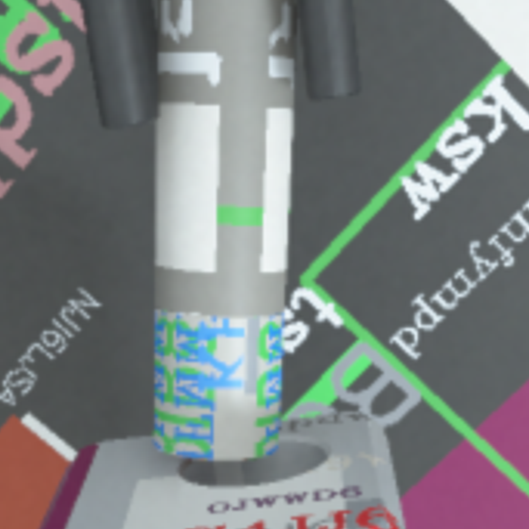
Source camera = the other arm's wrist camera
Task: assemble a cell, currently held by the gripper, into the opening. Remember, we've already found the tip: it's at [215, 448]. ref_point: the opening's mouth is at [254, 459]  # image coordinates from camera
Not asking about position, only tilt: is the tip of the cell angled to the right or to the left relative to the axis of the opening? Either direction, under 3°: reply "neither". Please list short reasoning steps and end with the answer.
Tip at [215, 448]
30 mm back along its center line: [223, 170]
If it were straight, that would be at [173, 174]
The difference has a component of 49.9 px to the right
At about 9.44 px/mm, that's 49.9 / 9.44 = 5.3 mm
Its tail end leans asin(5.3 / 30) = 10° that way, so its tip points to the left
Answer: Left
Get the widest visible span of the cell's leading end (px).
124
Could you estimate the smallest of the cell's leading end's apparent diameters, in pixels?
28
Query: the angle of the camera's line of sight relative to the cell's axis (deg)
77
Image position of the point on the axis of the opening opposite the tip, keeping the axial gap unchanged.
[252, 448]
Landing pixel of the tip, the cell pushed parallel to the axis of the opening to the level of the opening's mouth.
[217, 459]
